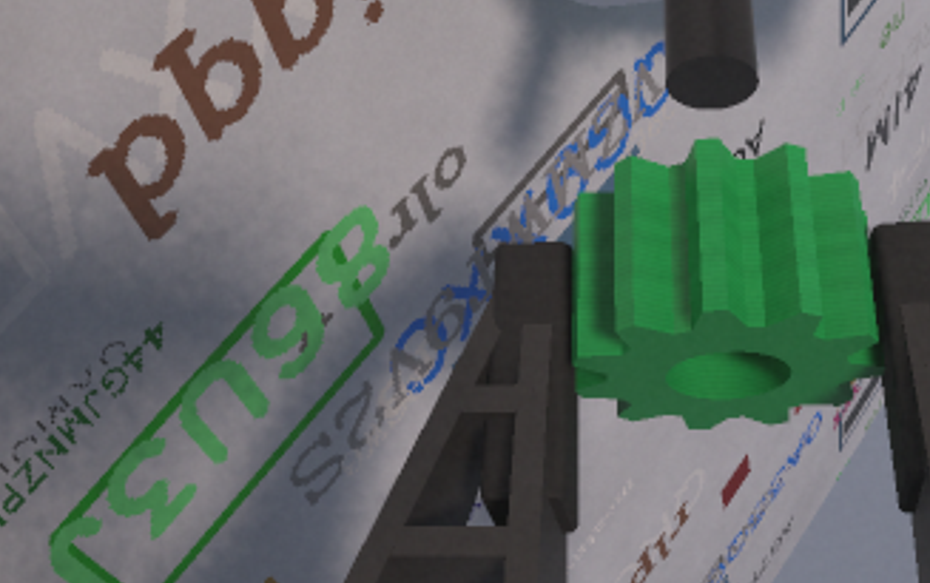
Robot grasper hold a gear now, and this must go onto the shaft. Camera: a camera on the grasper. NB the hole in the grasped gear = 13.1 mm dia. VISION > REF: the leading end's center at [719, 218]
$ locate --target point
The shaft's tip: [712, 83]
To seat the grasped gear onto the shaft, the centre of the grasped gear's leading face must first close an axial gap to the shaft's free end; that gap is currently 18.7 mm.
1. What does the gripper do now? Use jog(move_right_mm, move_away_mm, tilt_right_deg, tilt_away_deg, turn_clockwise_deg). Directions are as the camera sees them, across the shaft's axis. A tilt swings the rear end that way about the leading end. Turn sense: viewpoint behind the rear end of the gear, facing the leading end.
jog(0.0, 0.2, 0, 0, 0)
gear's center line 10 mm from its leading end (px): [724, 299]
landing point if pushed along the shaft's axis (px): [712, 82]
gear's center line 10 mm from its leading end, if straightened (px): [724, 299]
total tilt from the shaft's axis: 0°
